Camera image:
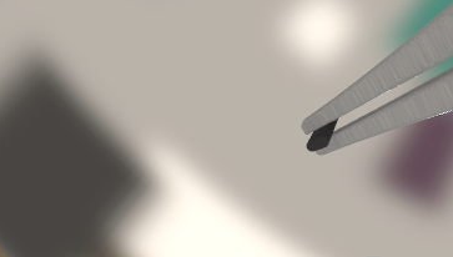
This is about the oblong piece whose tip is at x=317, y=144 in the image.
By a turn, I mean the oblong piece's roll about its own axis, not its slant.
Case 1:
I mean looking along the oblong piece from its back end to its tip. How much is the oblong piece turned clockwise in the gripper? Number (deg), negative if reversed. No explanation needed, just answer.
-7

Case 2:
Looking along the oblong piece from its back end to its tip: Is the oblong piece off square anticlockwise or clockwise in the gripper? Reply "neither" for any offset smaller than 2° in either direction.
anticlockwise

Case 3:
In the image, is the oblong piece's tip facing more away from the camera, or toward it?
toward
